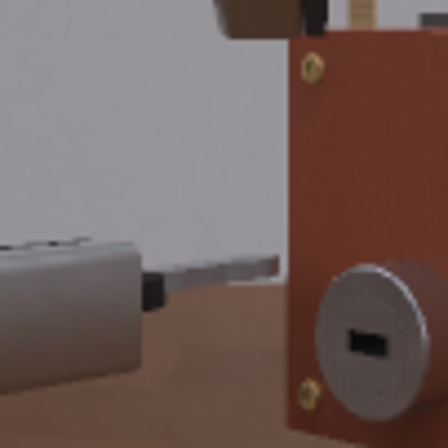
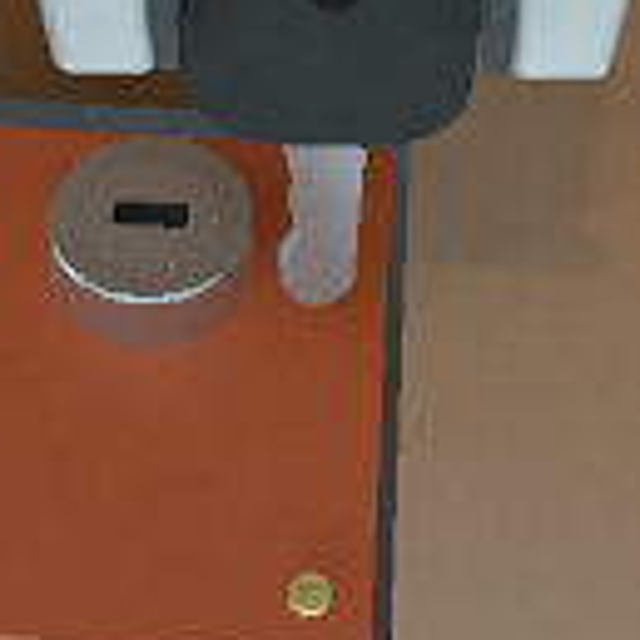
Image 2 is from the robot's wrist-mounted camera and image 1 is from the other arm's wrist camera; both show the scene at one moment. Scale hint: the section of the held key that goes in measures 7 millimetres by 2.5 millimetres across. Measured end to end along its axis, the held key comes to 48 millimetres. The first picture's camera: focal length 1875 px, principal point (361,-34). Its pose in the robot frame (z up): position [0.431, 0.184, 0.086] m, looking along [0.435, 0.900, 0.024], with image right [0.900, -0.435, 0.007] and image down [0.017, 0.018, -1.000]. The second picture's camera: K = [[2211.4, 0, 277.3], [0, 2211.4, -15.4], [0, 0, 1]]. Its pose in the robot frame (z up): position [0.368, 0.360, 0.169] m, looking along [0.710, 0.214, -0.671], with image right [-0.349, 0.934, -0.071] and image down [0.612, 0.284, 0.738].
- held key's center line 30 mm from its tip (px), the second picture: (327,85)
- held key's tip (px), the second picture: (313,293)
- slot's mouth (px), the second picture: (150,214)
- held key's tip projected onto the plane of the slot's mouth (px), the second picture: (313,300)
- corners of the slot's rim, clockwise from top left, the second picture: (114,199), (189,204), (186,228), (110,224)
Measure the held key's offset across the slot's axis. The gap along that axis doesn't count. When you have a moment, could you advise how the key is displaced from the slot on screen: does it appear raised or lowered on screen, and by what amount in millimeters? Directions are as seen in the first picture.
Raised, 12.1 mm
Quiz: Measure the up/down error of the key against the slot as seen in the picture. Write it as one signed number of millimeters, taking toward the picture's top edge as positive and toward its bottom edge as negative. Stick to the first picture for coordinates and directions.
+12.1 mm
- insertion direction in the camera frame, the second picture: [-0.01, 0.67, 0.74]
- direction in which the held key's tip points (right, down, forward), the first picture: [0.71, 0.01, 0.71]
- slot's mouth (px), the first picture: (368,344)
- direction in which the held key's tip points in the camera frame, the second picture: [-0.03, 0.68, 0.73]
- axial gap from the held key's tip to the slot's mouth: 1.1 mm
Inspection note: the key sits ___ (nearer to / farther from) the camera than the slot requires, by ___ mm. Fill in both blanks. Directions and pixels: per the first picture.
Farther from, 14.0 mm
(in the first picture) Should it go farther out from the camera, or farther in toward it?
Farther in toward the camera, 14.0 mm.
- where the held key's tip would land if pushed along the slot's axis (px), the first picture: (281,263)
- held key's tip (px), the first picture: (274,264)
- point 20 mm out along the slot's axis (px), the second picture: (142,81)
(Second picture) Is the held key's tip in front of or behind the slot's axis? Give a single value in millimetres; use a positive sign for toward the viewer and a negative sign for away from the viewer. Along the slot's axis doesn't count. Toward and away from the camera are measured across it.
10.4
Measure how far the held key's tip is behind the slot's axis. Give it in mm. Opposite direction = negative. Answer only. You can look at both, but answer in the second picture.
-10.4
